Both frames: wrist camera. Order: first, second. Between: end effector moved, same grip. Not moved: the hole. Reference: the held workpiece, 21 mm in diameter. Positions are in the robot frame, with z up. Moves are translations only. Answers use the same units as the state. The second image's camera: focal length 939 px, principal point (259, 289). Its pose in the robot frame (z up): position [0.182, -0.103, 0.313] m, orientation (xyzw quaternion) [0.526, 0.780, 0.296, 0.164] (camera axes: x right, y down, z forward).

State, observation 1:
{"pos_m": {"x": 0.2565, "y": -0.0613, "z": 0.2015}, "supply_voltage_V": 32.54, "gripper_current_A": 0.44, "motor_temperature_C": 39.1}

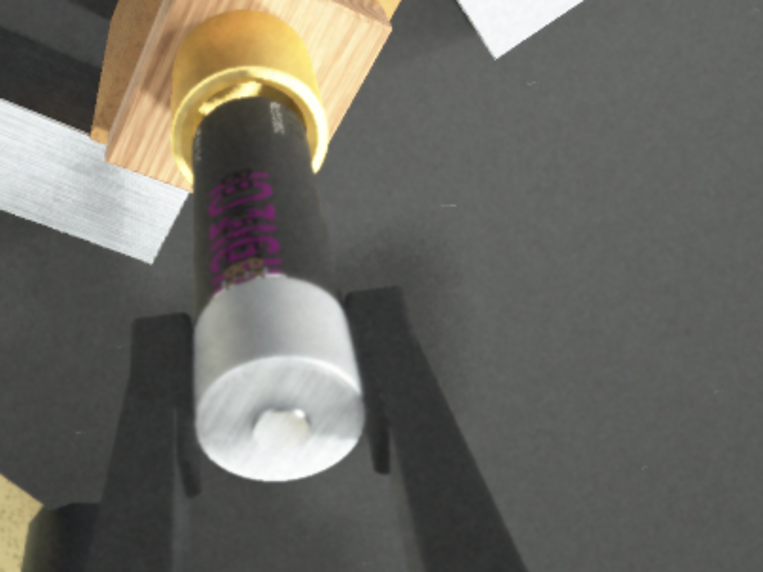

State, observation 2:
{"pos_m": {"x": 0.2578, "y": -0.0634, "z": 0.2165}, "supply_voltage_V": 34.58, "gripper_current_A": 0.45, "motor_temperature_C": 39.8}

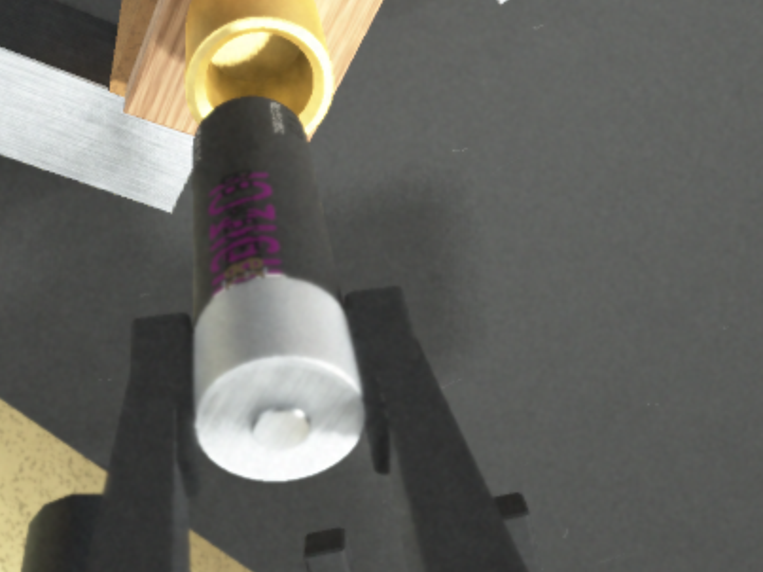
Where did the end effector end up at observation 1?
{"x": 0.2565, "y": -0.0613, "z": 0.2015}

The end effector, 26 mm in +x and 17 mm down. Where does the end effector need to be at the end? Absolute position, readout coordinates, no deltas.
{"x": 0.2838, "y": -0.0634, "z": 0.1995}
